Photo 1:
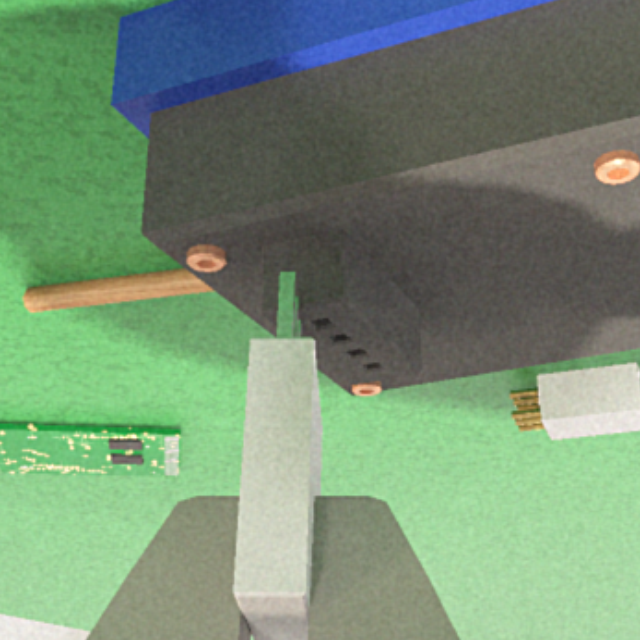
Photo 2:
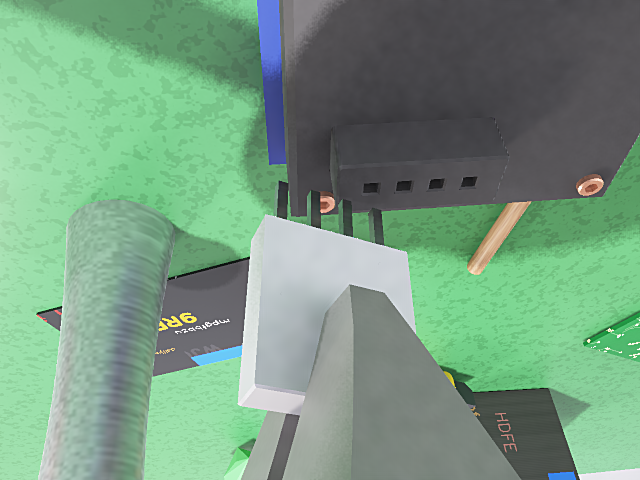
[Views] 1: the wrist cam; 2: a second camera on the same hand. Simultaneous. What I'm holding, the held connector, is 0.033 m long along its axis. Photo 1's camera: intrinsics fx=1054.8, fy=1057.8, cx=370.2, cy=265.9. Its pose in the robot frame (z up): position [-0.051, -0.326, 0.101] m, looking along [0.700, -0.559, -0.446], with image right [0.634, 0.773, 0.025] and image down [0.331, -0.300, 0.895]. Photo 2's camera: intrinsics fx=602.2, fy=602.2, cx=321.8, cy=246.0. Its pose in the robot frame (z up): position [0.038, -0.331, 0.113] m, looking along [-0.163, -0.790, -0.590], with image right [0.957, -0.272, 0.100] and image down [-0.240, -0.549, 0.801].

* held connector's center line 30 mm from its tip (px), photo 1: (280, 591)
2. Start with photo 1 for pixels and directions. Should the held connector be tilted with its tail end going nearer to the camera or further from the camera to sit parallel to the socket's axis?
further
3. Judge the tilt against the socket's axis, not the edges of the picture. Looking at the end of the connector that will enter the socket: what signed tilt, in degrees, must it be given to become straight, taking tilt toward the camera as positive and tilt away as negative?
5.3°
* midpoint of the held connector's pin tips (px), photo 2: (329, 198)
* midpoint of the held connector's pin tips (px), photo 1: (292, 311)
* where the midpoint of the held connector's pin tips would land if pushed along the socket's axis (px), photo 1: (292, 304)
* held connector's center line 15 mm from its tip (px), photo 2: (330, 282)
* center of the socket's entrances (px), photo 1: (347, 347)
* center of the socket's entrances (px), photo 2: (420, 186)
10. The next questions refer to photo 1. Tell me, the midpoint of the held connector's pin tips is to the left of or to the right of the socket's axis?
left
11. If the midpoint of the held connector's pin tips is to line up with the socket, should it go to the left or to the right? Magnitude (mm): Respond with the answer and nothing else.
right, 6.3 mm
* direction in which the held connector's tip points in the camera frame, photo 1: [0.00, -0.85, 0.53]
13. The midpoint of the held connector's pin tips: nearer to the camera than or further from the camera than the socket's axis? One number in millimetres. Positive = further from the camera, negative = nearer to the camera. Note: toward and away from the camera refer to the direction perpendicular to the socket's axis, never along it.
-12.6
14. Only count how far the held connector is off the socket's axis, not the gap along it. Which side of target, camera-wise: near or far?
Near.
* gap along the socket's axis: 0.9 mm
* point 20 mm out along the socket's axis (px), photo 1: (350, 513)
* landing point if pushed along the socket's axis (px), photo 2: (328, 194)
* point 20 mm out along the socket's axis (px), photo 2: (450, 298)
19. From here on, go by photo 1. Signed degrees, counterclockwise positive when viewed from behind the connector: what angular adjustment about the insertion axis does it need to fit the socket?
+22.5
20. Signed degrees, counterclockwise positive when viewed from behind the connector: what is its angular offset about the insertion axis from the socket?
-22.5
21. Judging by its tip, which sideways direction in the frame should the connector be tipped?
Left
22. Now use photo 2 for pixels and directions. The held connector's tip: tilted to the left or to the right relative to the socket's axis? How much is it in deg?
right, 5.2°
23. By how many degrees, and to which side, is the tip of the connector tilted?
5.2° to the right
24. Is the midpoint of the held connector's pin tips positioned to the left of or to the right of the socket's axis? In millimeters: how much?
left, 13.8 mm
